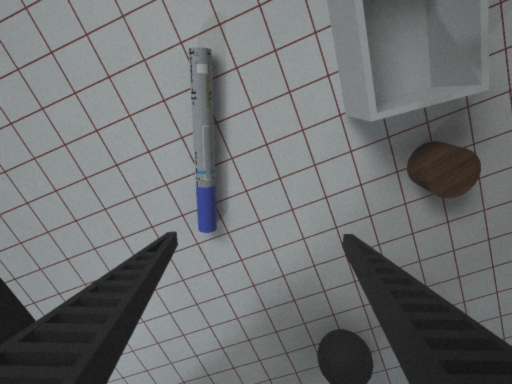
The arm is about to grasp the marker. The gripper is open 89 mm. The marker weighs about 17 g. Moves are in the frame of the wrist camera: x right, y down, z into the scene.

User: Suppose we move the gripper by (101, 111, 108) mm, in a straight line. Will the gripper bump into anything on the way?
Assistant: No.

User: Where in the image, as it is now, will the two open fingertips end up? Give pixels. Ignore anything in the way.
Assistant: (319, 338) and (416, 340)
